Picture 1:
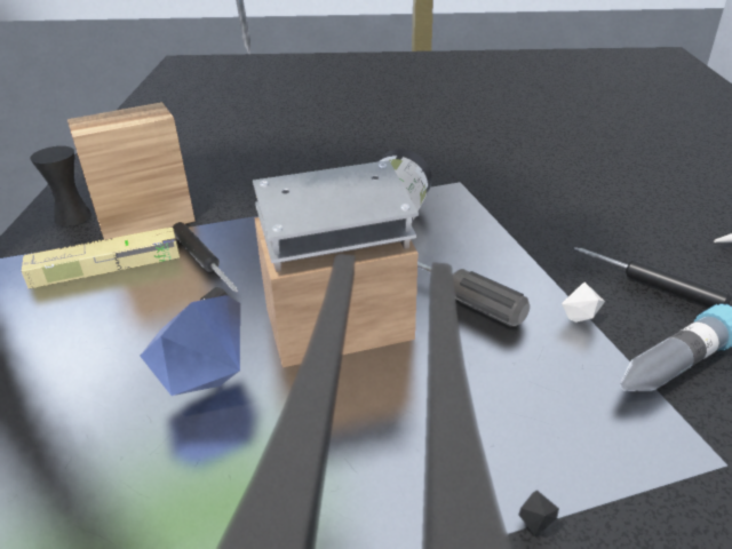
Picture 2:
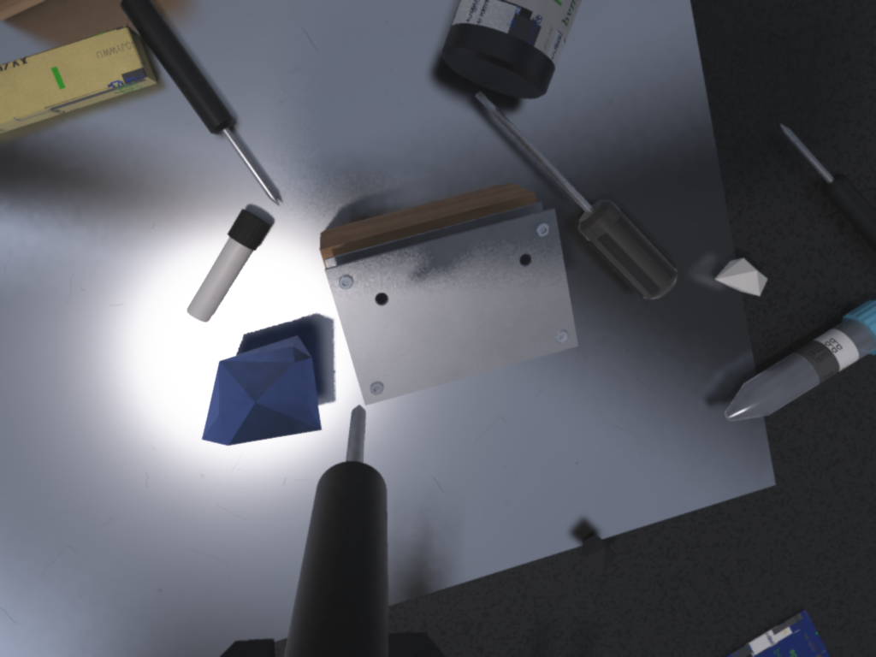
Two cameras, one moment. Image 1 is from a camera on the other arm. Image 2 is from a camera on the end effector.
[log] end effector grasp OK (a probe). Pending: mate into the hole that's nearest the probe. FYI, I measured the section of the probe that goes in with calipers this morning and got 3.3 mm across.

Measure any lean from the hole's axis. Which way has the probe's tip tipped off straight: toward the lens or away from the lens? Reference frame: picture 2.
Away from the lens, by 4.3°.
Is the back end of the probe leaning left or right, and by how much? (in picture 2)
Left, 3.7°
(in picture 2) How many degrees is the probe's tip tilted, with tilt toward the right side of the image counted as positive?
3.7°
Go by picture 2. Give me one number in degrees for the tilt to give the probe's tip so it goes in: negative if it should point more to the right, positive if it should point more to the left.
+3.7°
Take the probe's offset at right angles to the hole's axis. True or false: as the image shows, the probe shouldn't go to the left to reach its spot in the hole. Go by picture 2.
True
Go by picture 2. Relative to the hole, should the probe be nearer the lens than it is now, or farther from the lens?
Nearer
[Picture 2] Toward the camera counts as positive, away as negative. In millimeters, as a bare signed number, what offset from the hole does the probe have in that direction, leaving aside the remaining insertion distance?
-0.7
